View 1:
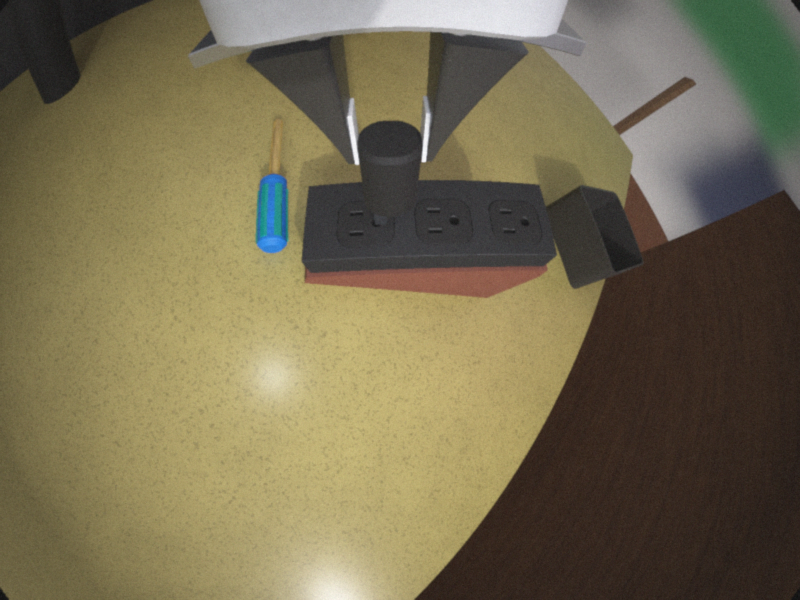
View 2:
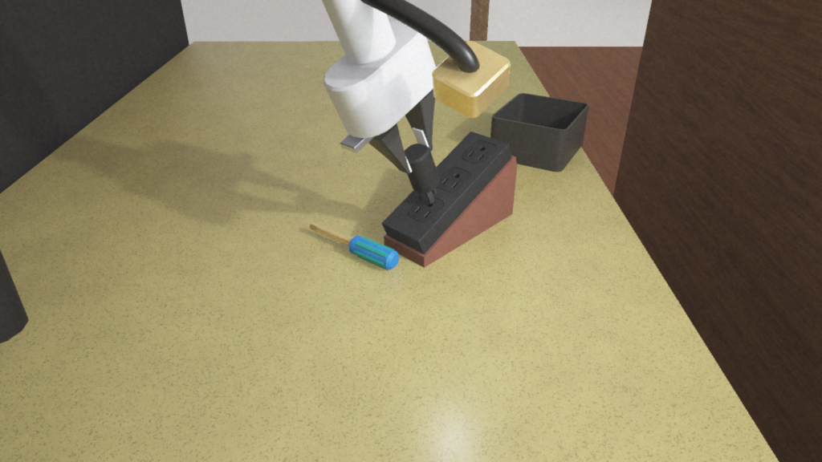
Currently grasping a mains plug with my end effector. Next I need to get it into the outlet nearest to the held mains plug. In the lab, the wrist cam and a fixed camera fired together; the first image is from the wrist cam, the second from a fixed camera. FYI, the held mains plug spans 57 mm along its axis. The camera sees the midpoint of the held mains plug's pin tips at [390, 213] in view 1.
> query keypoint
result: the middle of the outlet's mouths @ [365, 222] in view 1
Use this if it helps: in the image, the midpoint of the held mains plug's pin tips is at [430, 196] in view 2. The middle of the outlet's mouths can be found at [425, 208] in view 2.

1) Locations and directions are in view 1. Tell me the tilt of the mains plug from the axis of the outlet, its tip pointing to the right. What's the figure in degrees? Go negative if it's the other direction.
-1
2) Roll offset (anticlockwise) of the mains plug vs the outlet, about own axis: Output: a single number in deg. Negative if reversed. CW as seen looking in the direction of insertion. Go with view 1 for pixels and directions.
0
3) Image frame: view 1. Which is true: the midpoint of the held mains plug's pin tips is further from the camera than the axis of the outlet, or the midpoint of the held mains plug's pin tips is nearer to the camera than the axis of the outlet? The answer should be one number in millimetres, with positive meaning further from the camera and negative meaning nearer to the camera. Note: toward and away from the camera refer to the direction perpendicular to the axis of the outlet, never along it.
2.8
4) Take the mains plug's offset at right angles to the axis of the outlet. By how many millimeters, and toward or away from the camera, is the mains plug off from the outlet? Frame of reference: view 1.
2.8 mm away from the camera.
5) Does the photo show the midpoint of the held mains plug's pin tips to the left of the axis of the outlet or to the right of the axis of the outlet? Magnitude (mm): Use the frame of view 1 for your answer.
Right, 14.0 mm
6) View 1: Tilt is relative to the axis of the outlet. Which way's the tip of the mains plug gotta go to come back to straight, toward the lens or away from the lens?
Away
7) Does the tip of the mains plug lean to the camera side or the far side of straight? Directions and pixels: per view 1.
It leans to the camera side, by 2°.
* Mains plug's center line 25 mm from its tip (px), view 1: [390, 185]
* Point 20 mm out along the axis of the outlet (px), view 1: [361, 203]
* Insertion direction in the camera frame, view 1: [-0.01, 0.25, 0.97]
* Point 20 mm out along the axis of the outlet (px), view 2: [420, 194]
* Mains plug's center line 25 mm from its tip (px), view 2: [424, 177]
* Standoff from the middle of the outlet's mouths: 2.1 mm
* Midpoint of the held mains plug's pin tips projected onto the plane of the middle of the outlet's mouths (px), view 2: [431, 197]
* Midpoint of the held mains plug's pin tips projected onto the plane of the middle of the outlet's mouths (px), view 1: [390, 215]
